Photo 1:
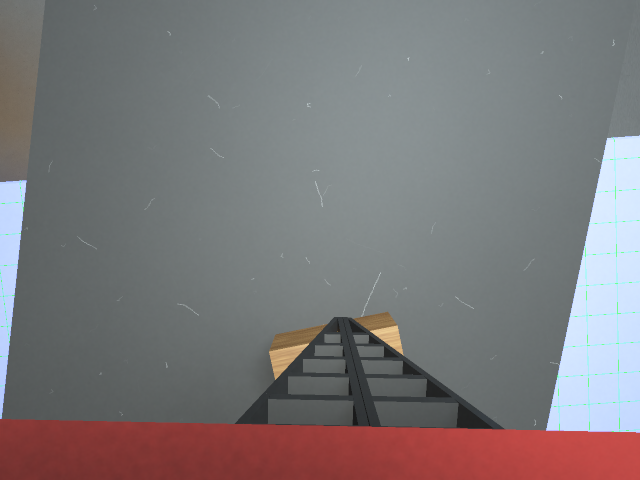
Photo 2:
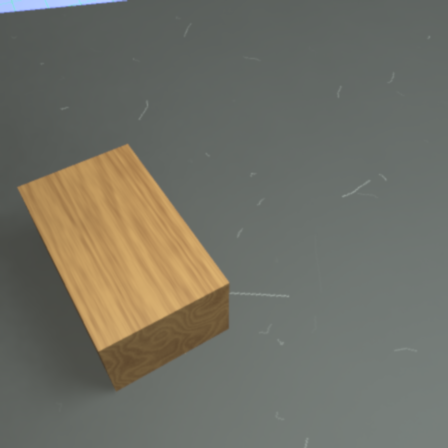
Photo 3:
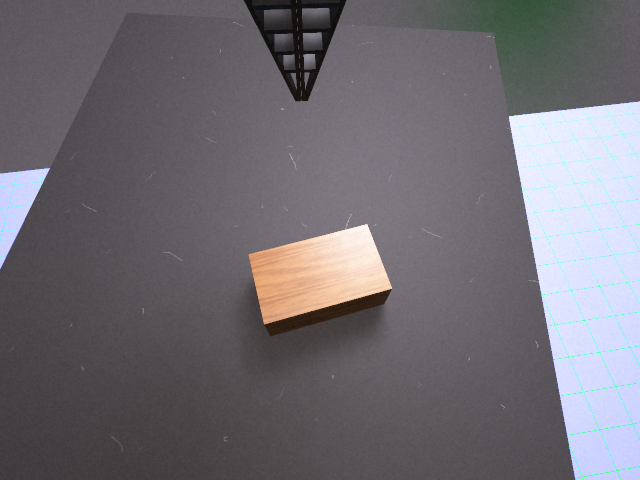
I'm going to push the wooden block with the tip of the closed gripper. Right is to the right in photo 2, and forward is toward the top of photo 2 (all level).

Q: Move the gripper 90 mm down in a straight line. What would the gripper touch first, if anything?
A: Nothing
